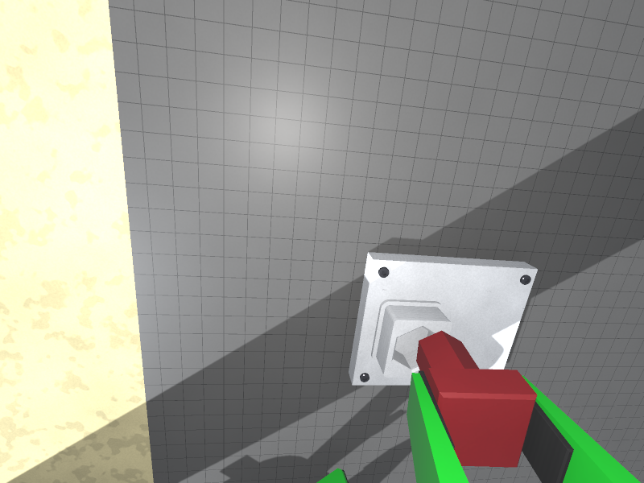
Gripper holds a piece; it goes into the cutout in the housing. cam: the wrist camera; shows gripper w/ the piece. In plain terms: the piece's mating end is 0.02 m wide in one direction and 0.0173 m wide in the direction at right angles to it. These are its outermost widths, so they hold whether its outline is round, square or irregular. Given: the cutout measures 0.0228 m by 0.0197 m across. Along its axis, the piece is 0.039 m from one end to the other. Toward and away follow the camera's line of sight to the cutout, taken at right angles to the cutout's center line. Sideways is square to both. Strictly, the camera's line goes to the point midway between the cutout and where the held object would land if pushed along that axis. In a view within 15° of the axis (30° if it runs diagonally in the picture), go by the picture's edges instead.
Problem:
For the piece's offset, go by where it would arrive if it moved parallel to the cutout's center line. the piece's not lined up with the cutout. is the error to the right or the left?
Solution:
to the right
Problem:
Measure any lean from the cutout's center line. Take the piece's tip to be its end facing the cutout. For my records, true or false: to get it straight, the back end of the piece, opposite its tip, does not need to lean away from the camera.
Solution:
False
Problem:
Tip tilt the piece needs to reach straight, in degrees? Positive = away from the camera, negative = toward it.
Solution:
-5°
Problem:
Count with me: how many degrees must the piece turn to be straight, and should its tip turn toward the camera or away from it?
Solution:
5 degrees, toward the camera.
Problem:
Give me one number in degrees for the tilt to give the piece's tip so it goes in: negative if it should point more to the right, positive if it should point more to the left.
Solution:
+6°
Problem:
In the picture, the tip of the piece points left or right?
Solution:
right
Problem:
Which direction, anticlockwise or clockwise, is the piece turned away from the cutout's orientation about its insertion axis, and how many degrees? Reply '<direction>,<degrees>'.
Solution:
anticlockwise,5
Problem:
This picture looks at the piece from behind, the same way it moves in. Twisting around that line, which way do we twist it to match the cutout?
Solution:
Clockwise.
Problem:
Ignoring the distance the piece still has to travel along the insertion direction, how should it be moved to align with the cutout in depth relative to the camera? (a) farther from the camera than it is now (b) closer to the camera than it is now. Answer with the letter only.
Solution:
a
